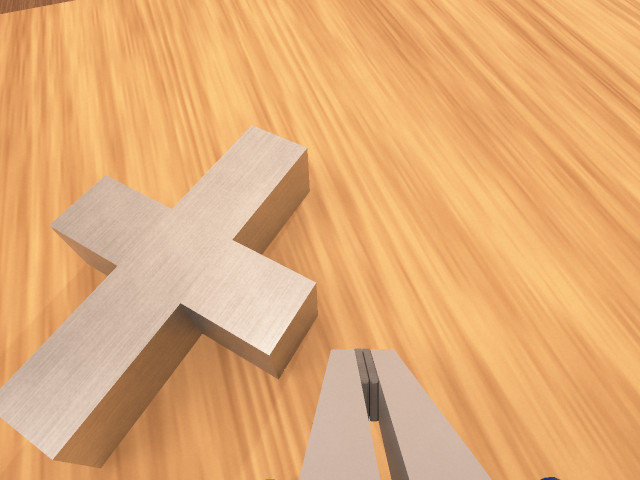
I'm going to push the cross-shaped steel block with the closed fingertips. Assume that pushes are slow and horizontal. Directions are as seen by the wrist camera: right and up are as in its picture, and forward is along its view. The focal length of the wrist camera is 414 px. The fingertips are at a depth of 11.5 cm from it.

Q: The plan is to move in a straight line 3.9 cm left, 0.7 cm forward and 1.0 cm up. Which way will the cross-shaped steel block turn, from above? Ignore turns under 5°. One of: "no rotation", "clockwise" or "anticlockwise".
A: clockwise

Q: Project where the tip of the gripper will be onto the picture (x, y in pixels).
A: [228, 324]

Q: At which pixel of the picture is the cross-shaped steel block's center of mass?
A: [187, 271]

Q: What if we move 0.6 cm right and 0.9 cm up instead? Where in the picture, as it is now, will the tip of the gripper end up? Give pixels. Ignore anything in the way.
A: [384, 332]

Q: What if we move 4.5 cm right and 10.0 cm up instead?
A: [524, 5]

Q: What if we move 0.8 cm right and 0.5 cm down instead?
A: [392, 381]

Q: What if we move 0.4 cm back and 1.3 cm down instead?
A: [363, 417]

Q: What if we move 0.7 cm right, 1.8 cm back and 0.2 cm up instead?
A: [398, 379]

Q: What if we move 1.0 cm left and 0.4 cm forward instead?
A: [325, 361]
